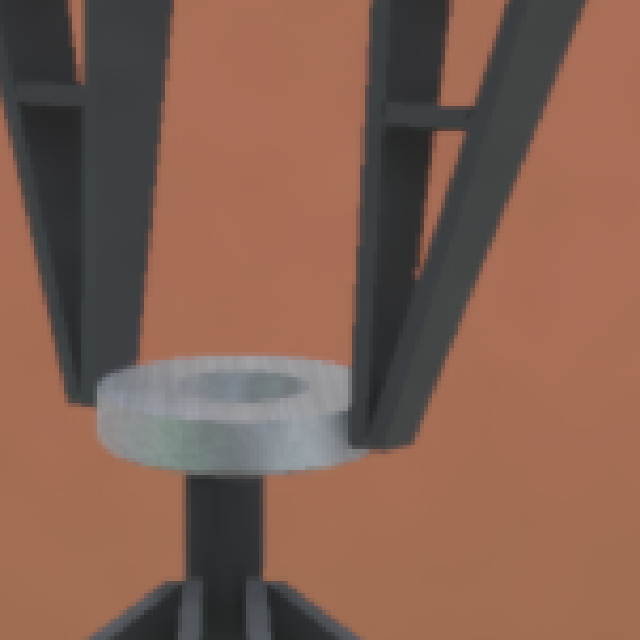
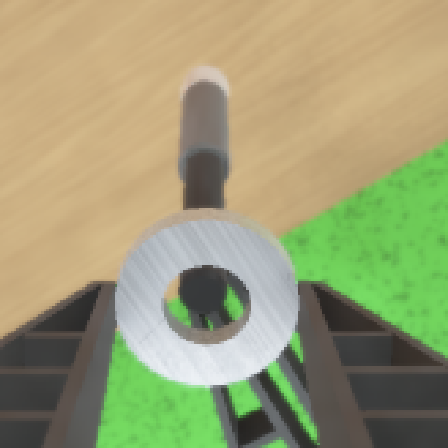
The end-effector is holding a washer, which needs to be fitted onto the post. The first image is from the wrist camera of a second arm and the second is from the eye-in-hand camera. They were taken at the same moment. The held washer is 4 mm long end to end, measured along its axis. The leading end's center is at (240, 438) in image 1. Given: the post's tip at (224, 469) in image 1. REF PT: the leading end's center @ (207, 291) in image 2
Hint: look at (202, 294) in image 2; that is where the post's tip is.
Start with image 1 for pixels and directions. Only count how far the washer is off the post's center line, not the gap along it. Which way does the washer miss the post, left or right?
right

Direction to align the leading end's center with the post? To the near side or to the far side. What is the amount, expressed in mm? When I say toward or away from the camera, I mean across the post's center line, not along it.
near side, 1 mm

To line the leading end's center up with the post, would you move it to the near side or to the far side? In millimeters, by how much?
near side, 1 mm
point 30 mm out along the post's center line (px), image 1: (225, 97)
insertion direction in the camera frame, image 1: [0.00, 0.93, 0.36]
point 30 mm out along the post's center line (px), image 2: (201, 410)
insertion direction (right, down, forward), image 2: [0.01, -0.46, 0.89]
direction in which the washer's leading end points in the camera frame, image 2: [0.02, -0.45, 0.89]
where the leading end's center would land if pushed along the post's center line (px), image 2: (207, 283)
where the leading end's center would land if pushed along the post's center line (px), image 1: (240, 465)

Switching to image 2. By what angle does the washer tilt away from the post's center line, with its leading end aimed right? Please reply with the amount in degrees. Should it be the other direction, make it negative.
0
